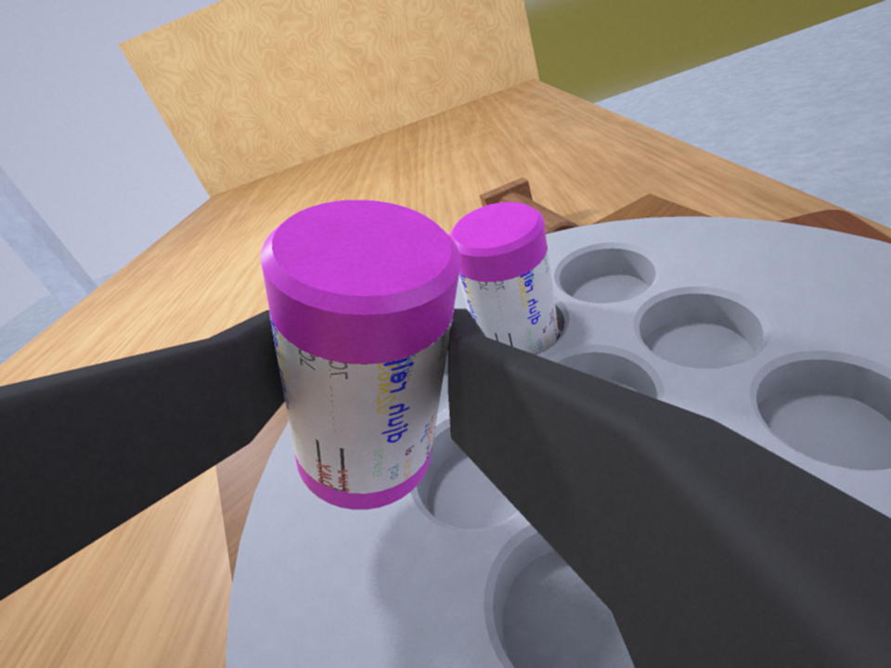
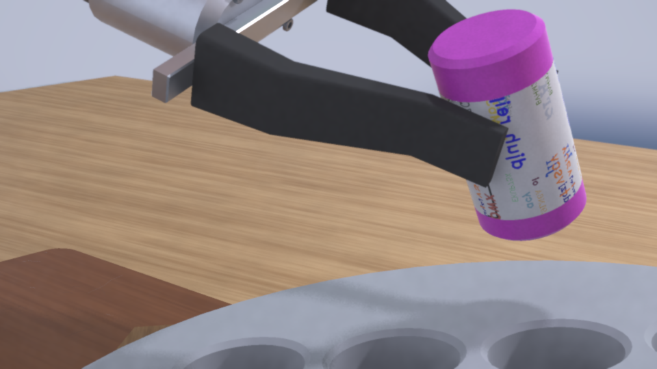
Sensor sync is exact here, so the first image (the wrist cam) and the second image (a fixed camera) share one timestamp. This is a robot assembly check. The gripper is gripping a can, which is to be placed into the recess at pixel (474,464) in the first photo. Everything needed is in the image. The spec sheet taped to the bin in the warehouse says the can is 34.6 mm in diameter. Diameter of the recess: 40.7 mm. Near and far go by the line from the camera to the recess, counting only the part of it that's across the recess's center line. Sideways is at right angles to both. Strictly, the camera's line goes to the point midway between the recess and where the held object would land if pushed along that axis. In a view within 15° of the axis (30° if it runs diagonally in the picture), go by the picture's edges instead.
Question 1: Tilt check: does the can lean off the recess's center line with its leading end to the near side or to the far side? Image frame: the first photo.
Far side

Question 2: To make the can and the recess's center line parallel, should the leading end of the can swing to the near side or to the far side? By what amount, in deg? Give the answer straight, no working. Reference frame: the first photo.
9 deg to the near side

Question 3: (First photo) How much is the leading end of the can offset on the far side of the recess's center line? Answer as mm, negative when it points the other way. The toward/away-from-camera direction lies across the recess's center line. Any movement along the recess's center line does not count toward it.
-4.4

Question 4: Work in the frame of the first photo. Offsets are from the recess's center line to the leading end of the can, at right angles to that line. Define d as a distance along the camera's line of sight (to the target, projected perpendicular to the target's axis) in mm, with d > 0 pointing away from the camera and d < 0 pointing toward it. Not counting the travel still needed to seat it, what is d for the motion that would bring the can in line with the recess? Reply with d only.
4.4

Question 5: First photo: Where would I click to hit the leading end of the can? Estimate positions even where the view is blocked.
(365, 451)

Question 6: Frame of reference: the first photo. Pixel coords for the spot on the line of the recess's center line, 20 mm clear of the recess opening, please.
(460, 427)

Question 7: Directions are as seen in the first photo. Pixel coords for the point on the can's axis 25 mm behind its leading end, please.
(364, 388)

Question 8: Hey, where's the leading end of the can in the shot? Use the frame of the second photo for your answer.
(532, 212)

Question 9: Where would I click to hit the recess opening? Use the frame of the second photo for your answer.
(554, 346)

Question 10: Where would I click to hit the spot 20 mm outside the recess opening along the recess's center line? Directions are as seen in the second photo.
(550, 283)

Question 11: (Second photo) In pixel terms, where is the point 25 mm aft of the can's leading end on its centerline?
(514, 146)

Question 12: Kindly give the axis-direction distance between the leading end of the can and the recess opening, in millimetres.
34.9

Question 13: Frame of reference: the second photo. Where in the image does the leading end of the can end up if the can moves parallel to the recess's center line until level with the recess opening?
(540, 314)

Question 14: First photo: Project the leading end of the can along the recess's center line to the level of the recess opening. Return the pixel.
(404, 516)

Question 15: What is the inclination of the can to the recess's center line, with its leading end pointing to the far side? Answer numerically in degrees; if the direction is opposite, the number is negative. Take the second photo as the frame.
18

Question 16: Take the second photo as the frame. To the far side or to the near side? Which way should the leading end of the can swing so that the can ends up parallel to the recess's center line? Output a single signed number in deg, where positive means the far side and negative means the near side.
-18
